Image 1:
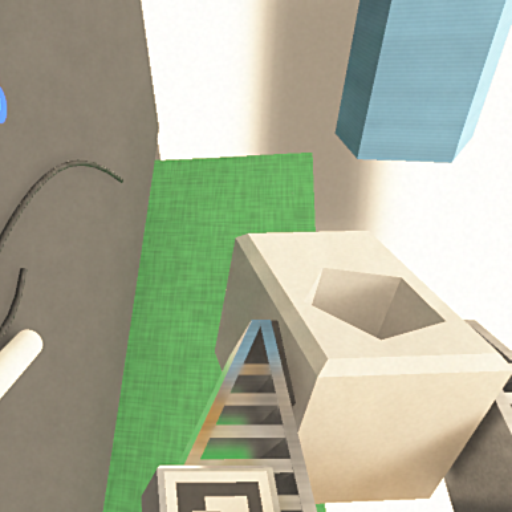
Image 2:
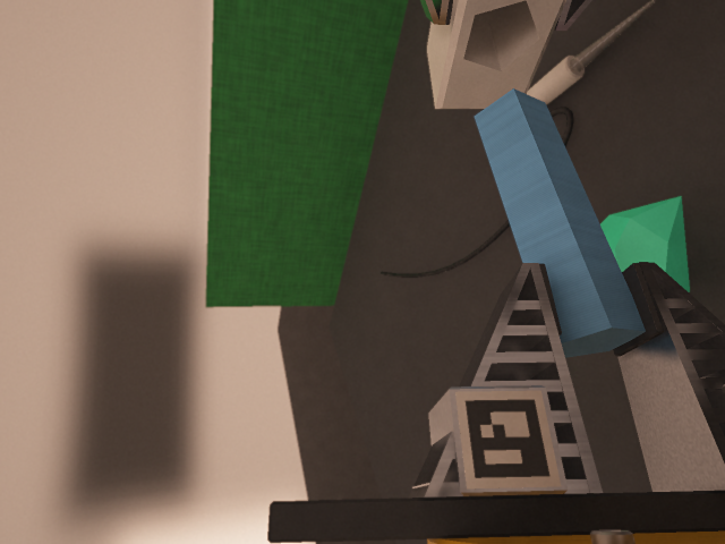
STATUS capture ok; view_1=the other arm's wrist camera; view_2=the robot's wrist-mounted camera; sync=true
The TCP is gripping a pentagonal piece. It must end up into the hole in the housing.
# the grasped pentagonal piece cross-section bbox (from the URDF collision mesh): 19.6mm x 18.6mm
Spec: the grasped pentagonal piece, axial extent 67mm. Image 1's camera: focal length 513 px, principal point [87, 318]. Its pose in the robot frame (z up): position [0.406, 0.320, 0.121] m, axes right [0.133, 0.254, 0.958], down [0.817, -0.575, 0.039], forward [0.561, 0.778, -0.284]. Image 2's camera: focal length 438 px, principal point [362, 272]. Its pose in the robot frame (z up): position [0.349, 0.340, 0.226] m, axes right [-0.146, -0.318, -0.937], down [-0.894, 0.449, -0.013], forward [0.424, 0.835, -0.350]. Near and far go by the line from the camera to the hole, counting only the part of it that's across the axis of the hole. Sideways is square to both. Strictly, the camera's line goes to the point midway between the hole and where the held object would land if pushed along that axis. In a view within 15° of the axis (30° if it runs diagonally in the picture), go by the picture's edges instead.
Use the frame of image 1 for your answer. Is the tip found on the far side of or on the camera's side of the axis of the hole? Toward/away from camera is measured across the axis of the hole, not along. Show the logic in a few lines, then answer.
Image 1: tip at [401, 141], hole at [369, 299]
Image 2: tip at [507, 118], hole at [500, 38]
Let g be the gap along the axis, d the offset away from image 1's camera, and s the offset to the right in image 1
s ≈ -3.7 mm
In image 1 it looks 24.8 mm out along the axis: 0.87 g + 0.5 d + 0.01 s = 24.8
In image 2 it looks -3.6 mm across the axis (right is positive): -0.9 d - 0.44 s = -3.6
Solving: g = 25.2 mm, d = 5.8 mm
Answer: Far side
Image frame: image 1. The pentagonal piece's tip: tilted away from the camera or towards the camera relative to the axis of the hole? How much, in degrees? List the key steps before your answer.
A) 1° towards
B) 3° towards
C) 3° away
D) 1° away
Tip at [401, 141]
10 mm back along its center line: [419, 73]
If it were straight, that would be at [425, 72]
The difference has a component of 0.8 px towards the camera
At about 1.38 px/mm, that's 0.8 / 1.38 = 0.6 mm
Its back end leans asin(0.6 / 10) = 3° that way, so its tip points away from the camera
Answer: C
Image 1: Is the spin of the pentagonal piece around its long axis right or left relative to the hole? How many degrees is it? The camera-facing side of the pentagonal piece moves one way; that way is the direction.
Right, 28°
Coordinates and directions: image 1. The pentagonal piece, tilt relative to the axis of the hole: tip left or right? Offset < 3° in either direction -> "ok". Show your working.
Tip at [401, 141]
10 mm back along its center line: [419, 73]
If it were straight, that would be at [425, 72]
The difference has a component of 5.9 px left
At about 7.77 px/mm, that's 5.9 / 7.77 = 0.8 mm
Its back end leans asin(0.8 / 10) = 5° that way, so its tip points right
Answer: Right
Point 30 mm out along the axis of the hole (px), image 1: [437, 124]
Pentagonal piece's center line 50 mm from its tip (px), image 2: [567, 273]
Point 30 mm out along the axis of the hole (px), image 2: [519, 110]
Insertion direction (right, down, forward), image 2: [-0.02, -0.88, 0.47]
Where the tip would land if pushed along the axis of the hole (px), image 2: [493, 59]
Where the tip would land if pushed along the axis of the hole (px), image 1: [353, 278]
